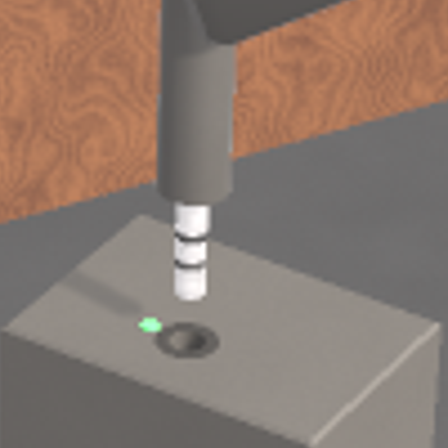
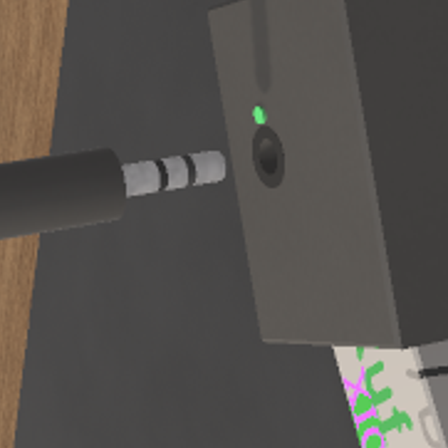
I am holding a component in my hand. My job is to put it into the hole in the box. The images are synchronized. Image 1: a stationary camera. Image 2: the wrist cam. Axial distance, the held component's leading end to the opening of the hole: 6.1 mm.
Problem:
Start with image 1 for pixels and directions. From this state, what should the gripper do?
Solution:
It's lined up and straight, so push it straight in.
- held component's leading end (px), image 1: [189, 294]
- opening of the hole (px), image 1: [187, 341]
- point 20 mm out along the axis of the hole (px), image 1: [192, 187]
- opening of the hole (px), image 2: [268, 157]
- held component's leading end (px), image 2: [221, 164]
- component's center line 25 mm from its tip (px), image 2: [18, 198]
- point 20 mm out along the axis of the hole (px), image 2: [110, 182]
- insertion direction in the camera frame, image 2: [0.93, -0.14, 0.34]
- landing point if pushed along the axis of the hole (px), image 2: [268, 157]
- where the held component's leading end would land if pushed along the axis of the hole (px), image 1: [187, 340]
